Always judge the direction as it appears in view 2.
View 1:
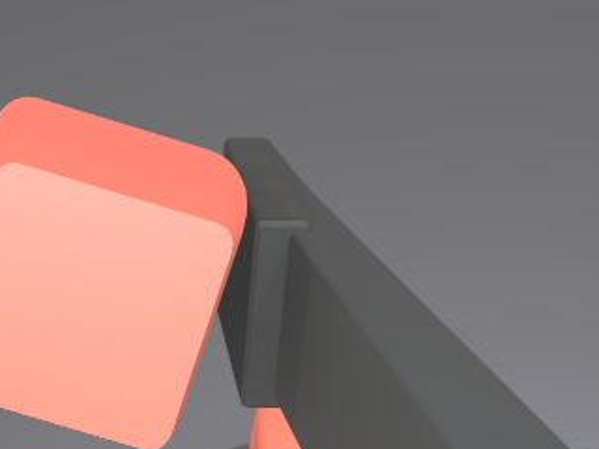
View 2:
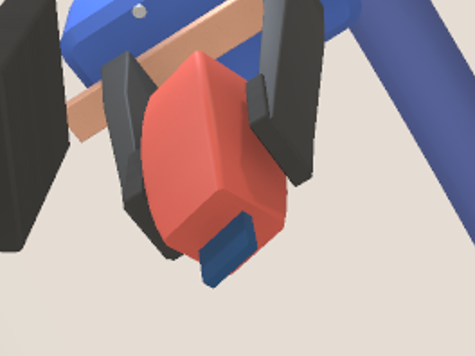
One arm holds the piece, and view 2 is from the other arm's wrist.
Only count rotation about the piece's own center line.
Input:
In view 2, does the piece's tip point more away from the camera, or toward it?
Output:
Toward

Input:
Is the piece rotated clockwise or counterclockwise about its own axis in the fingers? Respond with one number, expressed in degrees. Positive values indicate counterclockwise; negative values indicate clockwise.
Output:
+16.0

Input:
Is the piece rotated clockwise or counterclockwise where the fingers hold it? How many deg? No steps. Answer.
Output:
Counterclockwise, 16.0°
